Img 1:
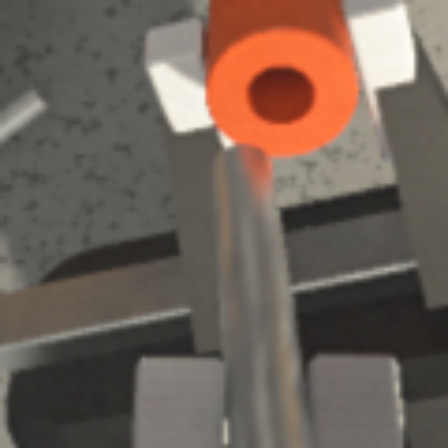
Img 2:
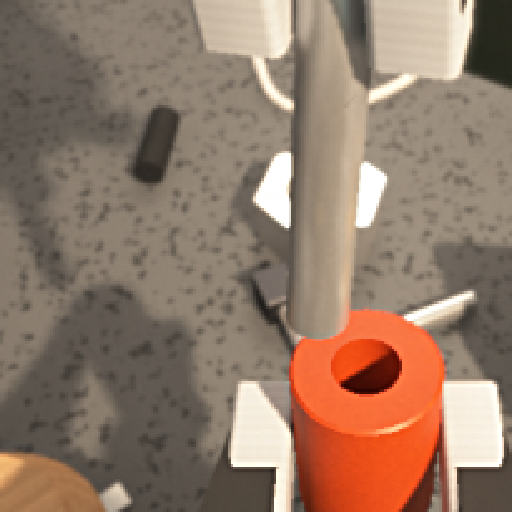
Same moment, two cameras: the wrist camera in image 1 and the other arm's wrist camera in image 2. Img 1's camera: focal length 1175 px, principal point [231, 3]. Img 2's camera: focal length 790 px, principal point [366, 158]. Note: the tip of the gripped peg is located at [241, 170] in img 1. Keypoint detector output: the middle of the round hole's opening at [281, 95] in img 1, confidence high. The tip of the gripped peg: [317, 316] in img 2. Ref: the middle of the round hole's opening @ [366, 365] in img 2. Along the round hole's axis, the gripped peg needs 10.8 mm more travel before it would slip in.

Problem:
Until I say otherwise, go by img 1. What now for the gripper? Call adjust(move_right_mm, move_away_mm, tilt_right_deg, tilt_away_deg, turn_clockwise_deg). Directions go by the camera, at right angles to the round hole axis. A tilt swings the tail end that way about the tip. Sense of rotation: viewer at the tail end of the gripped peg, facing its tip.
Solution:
adjust(4.9, -3.1, -4, 4, 0)
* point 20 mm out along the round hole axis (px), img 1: [285, 197]
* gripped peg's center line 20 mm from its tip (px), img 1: [253, 277]
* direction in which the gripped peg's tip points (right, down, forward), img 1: [-0.05, -0.41, 0.91]
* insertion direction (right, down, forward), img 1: [0.01, -0.48, 0.88]
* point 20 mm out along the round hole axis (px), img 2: [366, 244]
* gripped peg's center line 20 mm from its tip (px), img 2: [326, 168]
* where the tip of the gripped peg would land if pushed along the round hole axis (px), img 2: [320, 378]
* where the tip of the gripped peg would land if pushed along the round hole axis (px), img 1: [242, 117]
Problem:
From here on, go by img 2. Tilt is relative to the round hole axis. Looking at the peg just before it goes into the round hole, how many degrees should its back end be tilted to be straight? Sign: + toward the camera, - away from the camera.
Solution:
+3°
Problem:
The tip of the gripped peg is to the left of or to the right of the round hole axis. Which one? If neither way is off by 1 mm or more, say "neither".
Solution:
left
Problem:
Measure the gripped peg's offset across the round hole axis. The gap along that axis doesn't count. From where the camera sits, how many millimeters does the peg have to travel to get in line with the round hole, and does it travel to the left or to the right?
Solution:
5.6 mm, to the right
